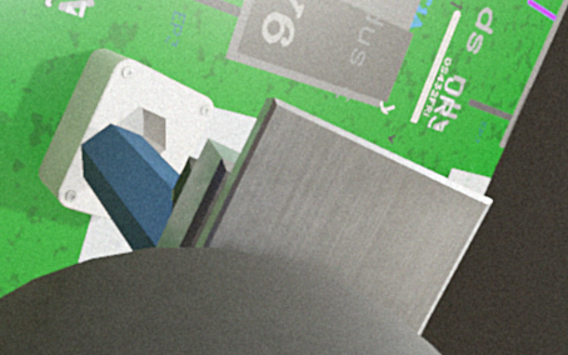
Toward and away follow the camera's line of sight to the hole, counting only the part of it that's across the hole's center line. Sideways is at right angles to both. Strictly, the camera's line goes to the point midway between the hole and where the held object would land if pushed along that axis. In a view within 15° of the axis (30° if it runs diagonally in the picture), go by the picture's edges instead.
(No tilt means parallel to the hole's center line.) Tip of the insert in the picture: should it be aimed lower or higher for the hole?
lower
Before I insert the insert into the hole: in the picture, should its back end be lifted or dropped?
Lifted
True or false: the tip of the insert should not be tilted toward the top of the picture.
True
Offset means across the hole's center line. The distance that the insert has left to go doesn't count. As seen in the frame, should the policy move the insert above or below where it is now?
Above
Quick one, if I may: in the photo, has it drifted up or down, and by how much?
Down, 13 mm
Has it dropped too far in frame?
Yes
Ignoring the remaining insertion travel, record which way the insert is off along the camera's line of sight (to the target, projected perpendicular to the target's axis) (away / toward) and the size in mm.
Toward, 12 mm
